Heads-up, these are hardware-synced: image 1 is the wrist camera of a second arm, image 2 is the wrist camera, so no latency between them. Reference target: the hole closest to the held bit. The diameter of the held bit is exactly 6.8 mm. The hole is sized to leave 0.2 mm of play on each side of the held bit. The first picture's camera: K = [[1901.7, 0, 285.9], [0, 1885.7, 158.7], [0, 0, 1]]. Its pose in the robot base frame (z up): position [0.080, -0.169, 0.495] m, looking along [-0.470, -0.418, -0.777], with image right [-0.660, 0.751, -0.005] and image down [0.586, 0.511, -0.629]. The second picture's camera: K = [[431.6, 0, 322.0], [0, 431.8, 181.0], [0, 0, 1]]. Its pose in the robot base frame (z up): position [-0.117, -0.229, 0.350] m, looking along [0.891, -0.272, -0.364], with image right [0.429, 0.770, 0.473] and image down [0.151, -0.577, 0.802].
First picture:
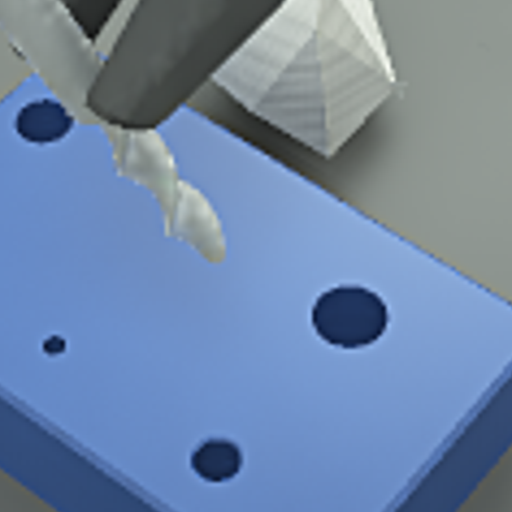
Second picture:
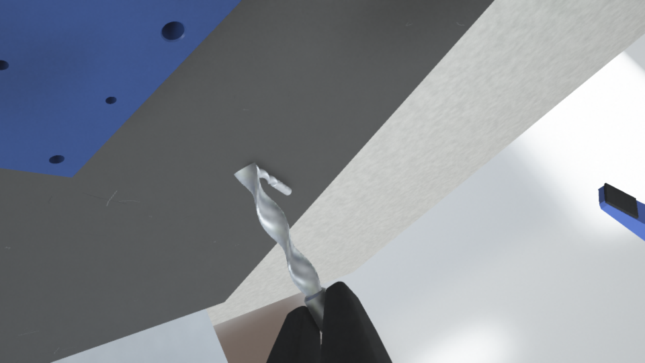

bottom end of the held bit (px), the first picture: (207, 246)
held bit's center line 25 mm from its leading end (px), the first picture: (139, 156)
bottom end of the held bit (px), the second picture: (244, 168)
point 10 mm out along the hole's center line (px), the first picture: (214, 425)
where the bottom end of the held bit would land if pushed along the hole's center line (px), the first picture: (221, 458)
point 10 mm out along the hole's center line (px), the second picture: (185, 53)
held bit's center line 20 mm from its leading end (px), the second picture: (280, 233)
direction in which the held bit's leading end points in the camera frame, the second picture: [-0.49, -0.87, 0.04]
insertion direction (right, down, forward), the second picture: [-0.47, -0.80, 0.36]
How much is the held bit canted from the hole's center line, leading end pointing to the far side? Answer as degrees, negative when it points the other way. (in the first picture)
8
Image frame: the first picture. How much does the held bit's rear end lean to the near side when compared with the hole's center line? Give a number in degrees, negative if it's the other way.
8
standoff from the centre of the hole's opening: 55 mm
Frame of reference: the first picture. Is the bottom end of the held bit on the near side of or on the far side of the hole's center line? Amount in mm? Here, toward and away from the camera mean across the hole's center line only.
0 mm
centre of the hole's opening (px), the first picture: (217, 458)
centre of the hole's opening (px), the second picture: (173, 32)
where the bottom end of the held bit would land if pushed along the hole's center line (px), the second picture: (173, 30)
